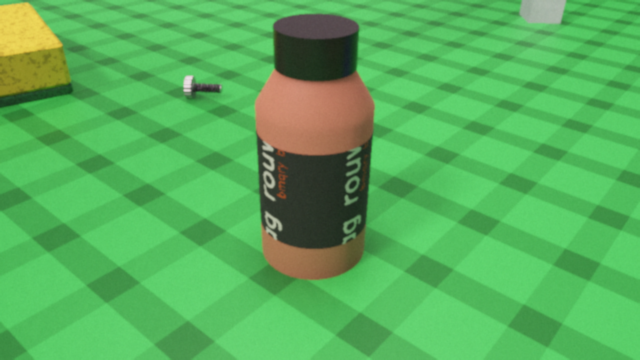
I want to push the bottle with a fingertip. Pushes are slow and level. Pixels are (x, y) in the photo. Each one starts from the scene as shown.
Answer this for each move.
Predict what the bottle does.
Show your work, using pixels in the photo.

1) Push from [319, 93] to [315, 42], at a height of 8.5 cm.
Center of mass: [314, 160]
The push is 8.5 cm up, and the edge of the base is 2.1 cm past the center of mass.
Tipping takes table friction over about 0.2, and most tables have more.
Answer: It starts to tip over.

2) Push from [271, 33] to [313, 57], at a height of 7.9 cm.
Center of mass: [314, 160]
The push is 7.9 cm up, and the edge of the base is 2.1 cm past the center of mass.
Tipping takes table friction over about 0.3, and most tables have more.
Answer: It starts to tip over.

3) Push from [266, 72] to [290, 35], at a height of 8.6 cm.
Center of mass: [314, 160]
The push is 8.6 cm up, and the edge of the base is 2.1 cm past the center of mass.
Tipping takes table friction over about 0.2, and most tables have more.
Answer: It starts to tip over.
